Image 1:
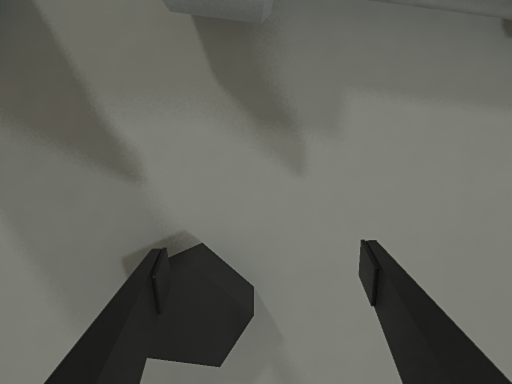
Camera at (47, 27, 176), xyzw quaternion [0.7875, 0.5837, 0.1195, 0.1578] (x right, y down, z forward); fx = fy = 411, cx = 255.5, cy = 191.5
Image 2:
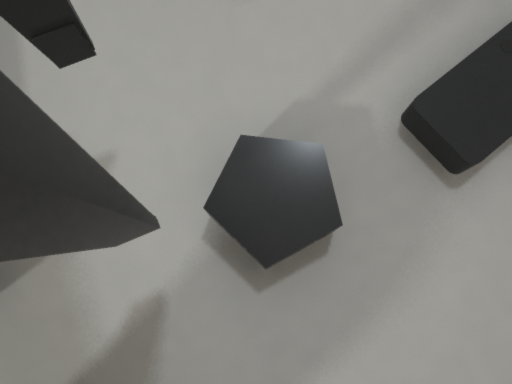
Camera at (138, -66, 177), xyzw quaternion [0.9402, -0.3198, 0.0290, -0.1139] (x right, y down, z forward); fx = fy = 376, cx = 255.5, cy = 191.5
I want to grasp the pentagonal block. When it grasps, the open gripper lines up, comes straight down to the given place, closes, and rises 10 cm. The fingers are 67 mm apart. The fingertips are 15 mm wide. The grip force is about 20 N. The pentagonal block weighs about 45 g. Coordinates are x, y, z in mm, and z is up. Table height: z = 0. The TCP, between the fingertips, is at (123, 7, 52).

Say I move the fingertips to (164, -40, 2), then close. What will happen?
It's held firmly, and lifts cleanly.

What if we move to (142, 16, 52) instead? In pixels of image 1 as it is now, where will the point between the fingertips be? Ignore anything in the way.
(300, 297)

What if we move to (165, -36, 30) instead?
(197, 333)
